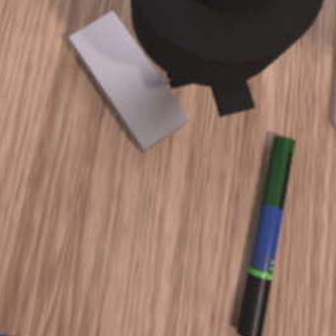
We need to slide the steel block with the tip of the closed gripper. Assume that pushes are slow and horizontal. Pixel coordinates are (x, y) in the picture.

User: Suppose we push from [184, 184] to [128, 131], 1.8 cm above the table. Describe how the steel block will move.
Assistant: It slides, and turns clockwise by about 15° (seen from above).
